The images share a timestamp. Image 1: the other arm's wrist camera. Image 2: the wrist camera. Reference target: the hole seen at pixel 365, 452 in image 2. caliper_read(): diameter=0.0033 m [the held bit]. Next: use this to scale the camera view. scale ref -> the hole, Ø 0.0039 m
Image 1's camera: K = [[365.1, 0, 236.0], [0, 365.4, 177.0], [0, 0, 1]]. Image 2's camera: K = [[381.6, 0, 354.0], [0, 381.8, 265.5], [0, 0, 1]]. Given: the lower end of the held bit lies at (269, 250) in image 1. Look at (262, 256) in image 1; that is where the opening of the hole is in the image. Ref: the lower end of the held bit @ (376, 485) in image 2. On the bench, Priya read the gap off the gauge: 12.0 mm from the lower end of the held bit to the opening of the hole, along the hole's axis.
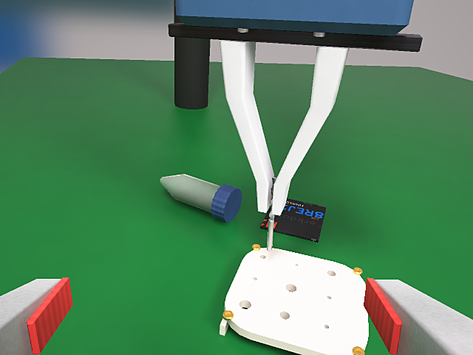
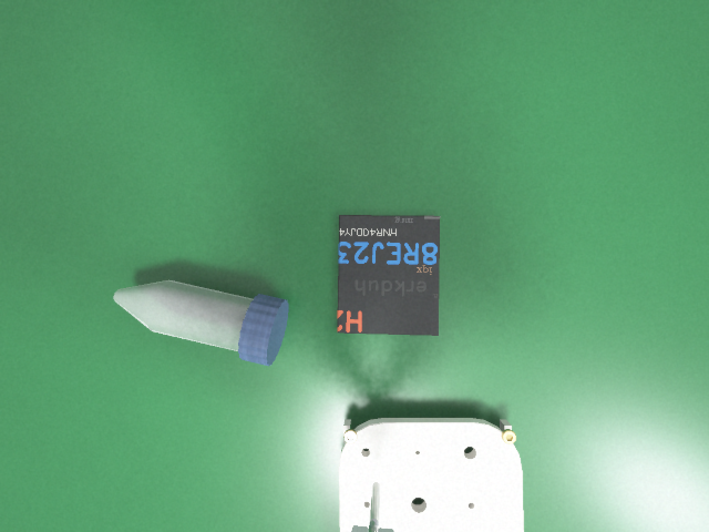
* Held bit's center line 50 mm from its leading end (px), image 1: (274, 177)
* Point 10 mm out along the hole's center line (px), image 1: (264, 244)
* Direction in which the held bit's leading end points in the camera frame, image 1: [-0.02, 0.90, 0.44]
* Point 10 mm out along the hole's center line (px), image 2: (365, 464)
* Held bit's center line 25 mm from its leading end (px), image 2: (373, 529)
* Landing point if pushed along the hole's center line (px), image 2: (376, 470)
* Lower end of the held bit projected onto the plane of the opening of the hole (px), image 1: (267, 265)

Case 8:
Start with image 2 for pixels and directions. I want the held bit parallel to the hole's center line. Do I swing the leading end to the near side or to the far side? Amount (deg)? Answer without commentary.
Far side, 1°

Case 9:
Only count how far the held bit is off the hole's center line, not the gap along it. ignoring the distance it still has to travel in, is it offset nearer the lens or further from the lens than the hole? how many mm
further from the lens, 7.2 mm

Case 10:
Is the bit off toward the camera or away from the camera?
away from the camera

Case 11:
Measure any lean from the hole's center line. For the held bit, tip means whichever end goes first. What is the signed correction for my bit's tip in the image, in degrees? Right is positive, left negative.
-2°

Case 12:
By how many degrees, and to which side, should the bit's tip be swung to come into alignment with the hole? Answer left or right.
2 degrees, left

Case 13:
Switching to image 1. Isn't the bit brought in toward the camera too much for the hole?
Yes

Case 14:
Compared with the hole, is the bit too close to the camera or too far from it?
Too close
